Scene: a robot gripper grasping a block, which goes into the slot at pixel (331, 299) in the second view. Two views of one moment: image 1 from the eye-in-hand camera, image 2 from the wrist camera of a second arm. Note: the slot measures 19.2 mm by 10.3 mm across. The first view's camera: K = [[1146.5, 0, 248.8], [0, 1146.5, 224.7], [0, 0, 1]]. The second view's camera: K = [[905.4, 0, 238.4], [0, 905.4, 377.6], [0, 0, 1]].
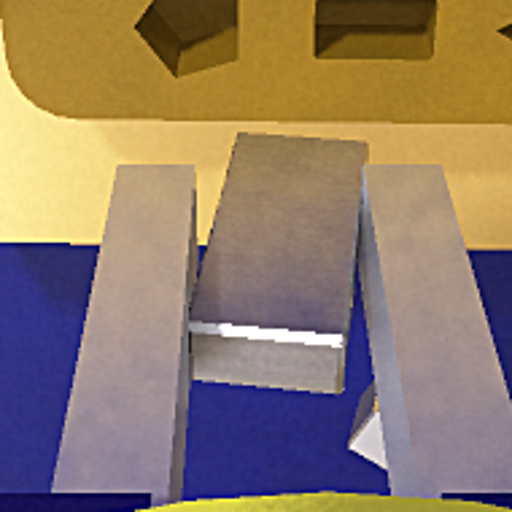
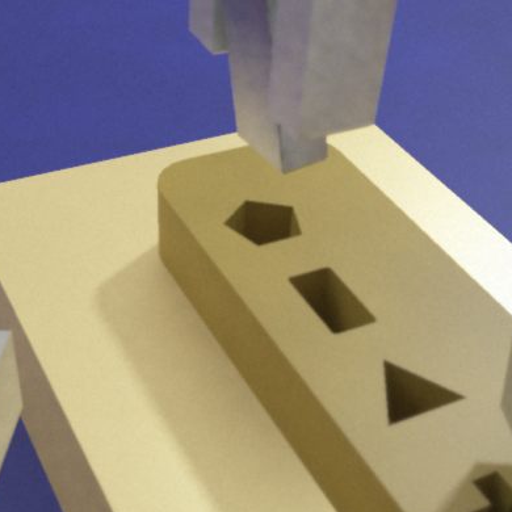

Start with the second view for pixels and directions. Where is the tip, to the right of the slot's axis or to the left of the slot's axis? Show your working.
Tip at [281, 149], slot at [331, 299]
Gap along the axis ≈ 29.5 mm
Pushed straight in, it lands at [270, 275]
Its miss has a component of 63.4 px left
Scale that way ≈ 4.89 px/mm
Offset = 63.4 / 4.89 = 13.0 mm
Final answer: left
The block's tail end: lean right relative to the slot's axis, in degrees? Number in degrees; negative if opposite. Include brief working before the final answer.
Tip at [281, 149]
20 mm back along its center line: [272, 42]
If it were straight, that would be at [291, 44]
The difference has a component of 19.3 px left
At about 5.9 px/mm, that's 19.3 / 5.9 = 3.3 mm
Its tail end leans asin(3.3 / 20) = 9° that way, so its tip points right
Final answer: -9
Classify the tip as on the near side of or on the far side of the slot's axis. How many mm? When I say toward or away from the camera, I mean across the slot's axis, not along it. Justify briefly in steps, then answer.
The second view: tip at [281, 149], slot at [331, 299]
The first view: tip at [302, 161], slot at [374, 29]
Let g be the gap along the axis, d the offset away from the second view's camera, and s the offset to the right in the second view
s ≈ -13.0 mm
In the second view it looks 25.9 mm out along the axis: 0.78 g + 0.63 d + 0.03 s = 25.9
In the first view it looks 16.1 mm out along the axis: 0.39 g - 0.67 d - 0.64 s = 16.1
Solving: g = 29.3 mm, d = 5.4 mm
Final answer: 5.4 mm to the far side
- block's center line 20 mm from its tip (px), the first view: [284, 251]
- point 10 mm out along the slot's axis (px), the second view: [337, 259]
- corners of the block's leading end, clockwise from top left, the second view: [241, 138], [279, 126], [324, 160], [284, 175]
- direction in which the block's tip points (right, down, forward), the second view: [0.11, 0.74, 0.66]
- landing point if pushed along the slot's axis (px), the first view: [299, 73]
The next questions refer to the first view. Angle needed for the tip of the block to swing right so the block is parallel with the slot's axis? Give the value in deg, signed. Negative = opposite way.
-8
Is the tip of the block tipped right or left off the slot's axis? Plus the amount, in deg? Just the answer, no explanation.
8° right
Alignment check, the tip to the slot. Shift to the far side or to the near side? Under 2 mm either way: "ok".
near side
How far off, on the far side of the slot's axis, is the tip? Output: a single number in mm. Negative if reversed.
6.2
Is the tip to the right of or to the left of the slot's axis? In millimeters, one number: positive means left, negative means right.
12.6
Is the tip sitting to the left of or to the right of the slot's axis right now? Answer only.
left
